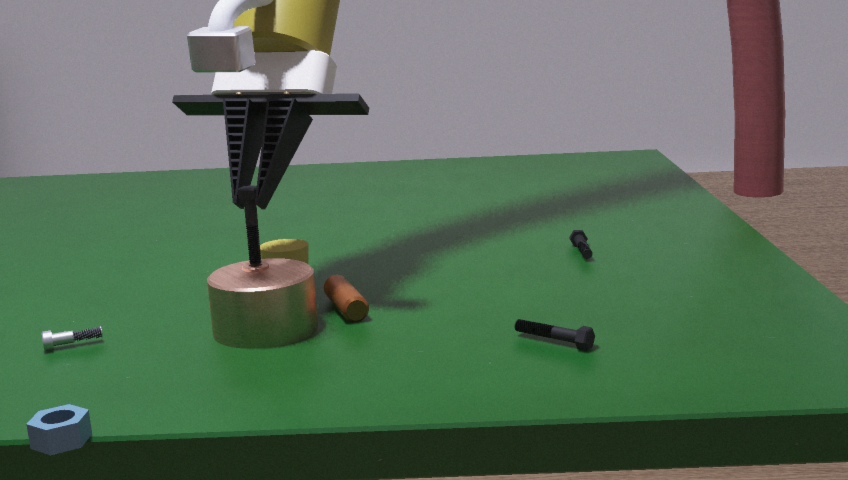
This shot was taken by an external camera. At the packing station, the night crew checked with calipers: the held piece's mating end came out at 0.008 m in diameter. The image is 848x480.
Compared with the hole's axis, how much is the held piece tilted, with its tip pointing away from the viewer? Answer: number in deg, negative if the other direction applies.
0
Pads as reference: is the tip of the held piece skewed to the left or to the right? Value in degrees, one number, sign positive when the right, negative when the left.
0
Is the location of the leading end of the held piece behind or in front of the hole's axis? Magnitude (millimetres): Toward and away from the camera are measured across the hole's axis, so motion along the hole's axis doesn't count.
Can't tell exactly from this view: somewhere between 3 mm in front and 8 mm behind. A closer look or another angle would help.
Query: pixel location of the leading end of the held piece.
(255, 262)
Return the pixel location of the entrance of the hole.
(255, 265)
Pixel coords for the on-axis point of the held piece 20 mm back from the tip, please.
(252, 232)
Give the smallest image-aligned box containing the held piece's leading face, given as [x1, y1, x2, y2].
[249, 261, 261, 264]
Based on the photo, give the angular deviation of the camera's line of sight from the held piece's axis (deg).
74
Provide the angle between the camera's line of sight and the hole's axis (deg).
74
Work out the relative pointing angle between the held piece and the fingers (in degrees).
34
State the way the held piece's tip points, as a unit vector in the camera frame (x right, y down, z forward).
[0.04, 0.96, 0.26]
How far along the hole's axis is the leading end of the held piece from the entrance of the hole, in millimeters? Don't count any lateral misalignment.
1 mm
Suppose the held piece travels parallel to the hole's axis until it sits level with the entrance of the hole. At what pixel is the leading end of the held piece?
(255, 264)
